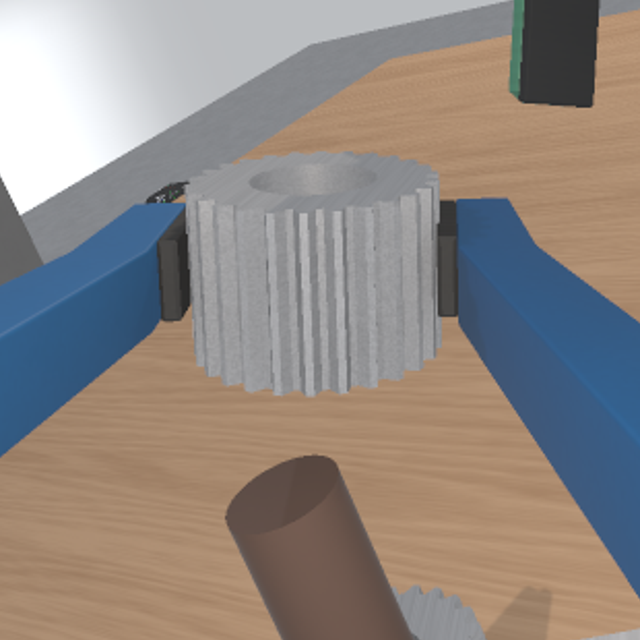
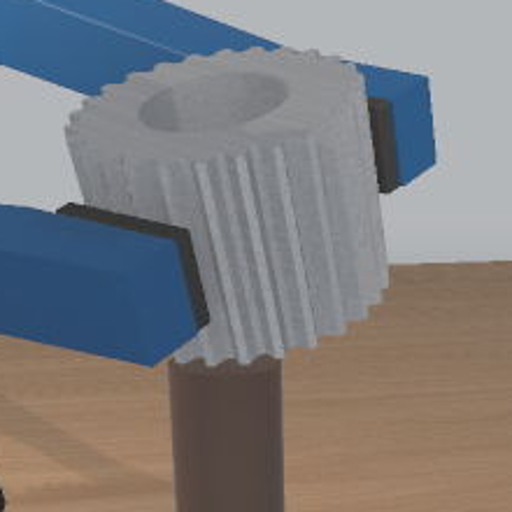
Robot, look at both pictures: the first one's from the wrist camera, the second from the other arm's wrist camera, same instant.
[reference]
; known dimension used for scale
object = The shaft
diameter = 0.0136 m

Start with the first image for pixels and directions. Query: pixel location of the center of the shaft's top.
(282, 493)
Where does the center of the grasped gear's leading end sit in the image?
(319, 344)
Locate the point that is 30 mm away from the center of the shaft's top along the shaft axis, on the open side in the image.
(174, 258)
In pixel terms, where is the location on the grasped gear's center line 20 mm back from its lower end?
(313, 180)
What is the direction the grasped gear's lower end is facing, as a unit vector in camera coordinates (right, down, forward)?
[0.01, 0.98, 0.19]
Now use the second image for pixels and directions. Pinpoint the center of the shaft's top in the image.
(224, 362)
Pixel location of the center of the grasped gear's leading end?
(254, 293)
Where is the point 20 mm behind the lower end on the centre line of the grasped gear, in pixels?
(214, 103)
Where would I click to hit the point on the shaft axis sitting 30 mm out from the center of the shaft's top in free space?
(213, 88)
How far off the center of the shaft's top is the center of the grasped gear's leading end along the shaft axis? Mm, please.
10.4 mm
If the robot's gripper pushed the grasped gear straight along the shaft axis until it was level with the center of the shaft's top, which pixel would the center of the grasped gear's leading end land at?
(256, 389)
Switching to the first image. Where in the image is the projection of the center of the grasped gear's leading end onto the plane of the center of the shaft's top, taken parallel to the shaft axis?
(351, 417)
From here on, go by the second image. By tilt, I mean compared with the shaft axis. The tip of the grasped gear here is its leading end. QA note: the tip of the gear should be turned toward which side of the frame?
Left
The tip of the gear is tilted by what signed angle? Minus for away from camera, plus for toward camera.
-17.2°
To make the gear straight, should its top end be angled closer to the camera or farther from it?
It should be angled farther from the camera.
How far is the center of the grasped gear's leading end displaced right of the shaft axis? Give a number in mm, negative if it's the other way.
3.6
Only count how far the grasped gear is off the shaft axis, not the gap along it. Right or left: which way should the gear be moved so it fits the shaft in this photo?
left
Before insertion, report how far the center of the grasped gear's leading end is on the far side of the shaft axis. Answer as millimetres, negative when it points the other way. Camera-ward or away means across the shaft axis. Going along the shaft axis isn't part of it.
-13.6
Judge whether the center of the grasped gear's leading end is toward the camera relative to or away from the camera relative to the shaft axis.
Toward
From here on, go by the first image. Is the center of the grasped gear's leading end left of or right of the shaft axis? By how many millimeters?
Right, 10.7 mm
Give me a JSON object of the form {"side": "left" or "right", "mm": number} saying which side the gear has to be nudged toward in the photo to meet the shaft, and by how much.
{"side": "left", "mm": 10.7}
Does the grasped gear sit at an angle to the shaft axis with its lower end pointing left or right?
Left
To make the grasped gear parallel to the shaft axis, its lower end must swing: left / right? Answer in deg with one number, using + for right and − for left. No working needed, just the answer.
19.6
